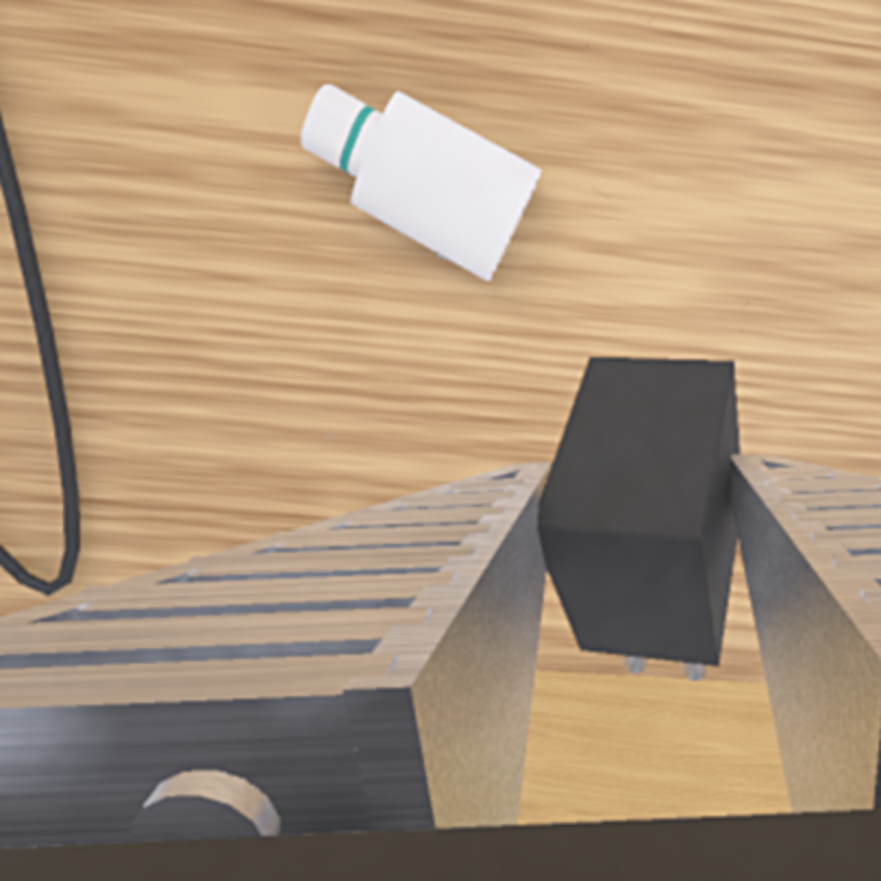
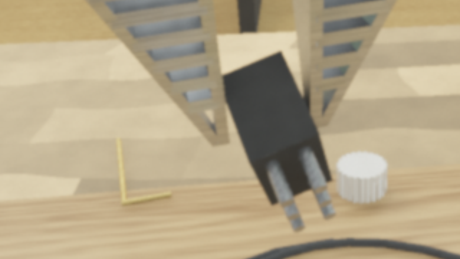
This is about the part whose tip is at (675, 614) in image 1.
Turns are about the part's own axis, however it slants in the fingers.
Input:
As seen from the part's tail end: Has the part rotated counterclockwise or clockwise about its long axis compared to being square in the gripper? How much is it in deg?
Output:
Clockwise, 13°
